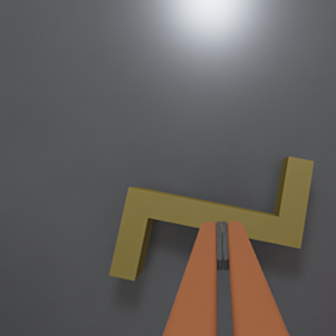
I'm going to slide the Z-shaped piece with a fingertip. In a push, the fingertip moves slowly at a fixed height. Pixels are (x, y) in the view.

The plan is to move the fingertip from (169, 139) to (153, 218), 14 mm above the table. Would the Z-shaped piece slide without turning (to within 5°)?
No
